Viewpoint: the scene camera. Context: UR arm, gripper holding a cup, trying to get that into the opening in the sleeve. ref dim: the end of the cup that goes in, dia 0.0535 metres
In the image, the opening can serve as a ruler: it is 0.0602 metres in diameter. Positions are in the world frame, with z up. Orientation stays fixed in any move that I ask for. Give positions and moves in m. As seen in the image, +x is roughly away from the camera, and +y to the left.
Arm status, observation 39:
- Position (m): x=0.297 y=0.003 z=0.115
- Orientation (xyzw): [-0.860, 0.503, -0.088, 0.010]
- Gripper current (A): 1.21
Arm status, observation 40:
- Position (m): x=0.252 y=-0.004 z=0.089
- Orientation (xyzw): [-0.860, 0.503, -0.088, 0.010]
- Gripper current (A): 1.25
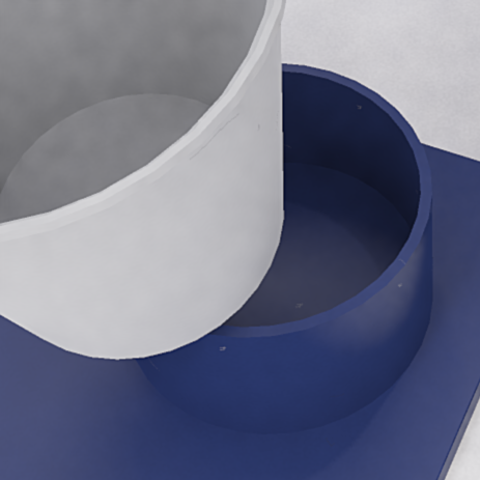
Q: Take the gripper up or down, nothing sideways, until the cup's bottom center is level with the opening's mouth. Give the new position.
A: x=0.252 y=-0.004 z=0.084

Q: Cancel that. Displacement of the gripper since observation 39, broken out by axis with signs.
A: x=-0.045 y=-0.007 z=-0.026

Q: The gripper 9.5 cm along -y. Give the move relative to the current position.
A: x=0.000 y=-0.095 z=0.000
